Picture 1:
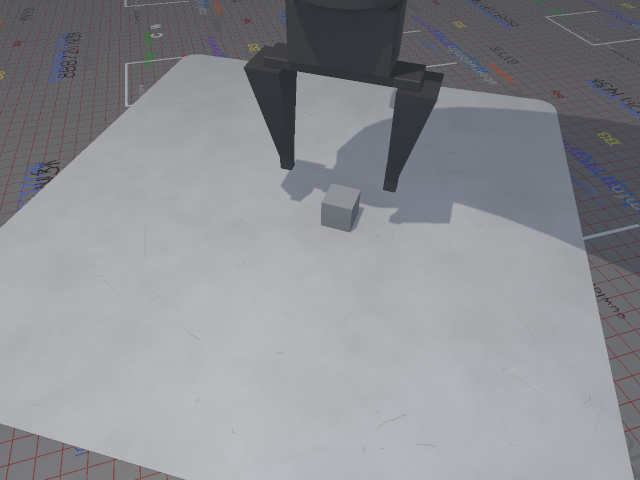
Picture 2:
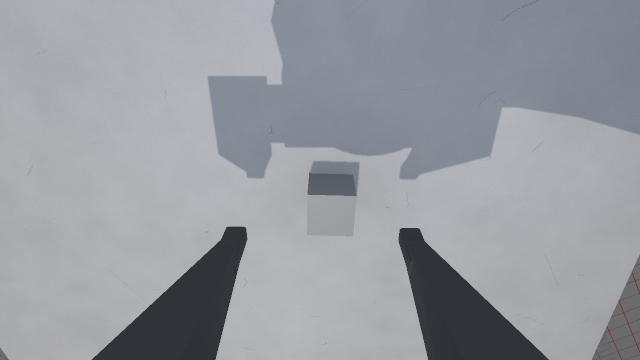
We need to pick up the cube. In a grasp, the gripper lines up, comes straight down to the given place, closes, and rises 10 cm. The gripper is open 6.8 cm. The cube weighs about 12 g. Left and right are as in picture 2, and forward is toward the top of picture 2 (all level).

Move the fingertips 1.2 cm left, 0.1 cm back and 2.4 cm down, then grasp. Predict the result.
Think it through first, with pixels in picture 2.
Open fingertips: (233, 206) and (366, 207)
Their height above the table: 1.5 cm
Way in: clear.
The fingers overlap it by 0.8 cm from their tips.
Width at the pads: 2.3 cm
Once gripped, the pads press on it head-on.
Weight: about 12 g
Center of mass: (330, 203), 0.0 cm horizontally from the middle of where it's gripped
The pads can hold that.
Answer: It's held firmly, and lifts cleanly.

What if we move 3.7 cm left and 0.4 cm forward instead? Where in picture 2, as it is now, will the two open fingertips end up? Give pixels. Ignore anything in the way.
(163, 224) and (316, 226)

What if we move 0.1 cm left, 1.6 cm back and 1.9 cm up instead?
(240, 291) and (402, 293)
